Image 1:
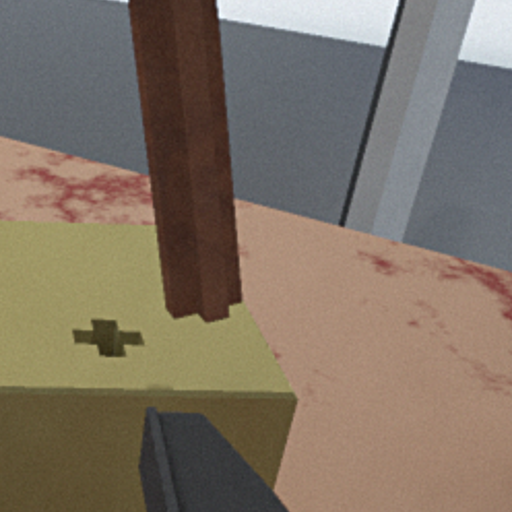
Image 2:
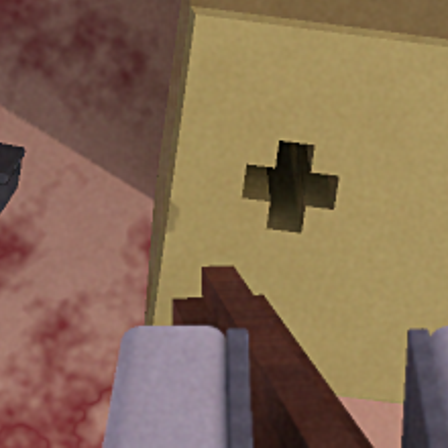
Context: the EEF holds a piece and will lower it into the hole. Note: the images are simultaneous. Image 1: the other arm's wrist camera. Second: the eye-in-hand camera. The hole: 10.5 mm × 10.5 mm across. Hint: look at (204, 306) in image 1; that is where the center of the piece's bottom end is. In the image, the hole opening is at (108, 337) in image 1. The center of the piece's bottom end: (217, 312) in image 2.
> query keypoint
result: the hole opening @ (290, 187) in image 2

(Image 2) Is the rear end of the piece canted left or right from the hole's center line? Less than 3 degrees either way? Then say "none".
right

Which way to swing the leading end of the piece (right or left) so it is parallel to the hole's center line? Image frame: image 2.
right

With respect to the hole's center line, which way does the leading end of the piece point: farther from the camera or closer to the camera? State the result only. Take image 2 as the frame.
farther

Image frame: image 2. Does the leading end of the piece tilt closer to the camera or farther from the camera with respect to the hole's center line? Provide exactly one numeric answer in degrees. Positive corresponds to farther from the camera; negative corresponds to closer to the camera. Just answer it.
12.4

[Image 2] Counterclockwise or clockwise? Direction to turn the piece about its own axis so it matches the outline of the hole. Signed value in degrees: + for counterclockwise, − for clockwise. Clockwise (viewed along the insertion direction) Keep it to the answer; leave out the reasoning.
-7.6

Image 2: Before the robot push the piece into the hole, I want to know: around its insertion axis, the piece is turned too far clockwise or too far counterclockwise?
Too far counterclockwise

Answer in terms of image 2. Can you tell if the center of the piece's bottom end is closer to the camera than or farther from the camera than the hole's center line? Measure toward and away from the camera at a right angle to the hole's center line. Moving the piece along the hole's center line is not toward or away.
farther
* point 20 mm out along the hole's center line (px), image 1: (124, 215)
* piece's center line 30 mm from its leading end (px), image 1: (181, 94)
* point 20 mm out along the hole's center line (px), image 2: (301, 262)
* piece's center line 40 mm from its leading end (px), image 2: (281, 424)
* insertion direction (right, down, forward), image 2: [0.00, -0.16, 0.99]
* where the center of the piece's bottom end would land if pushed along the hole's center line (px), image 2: (217, 273)
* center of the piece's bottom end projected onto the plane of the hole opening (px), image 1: (192, 364)

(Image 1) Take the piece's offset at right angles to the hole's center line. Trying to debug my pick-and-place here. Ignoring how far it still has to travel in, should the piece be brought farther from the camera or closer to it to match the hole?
Farther
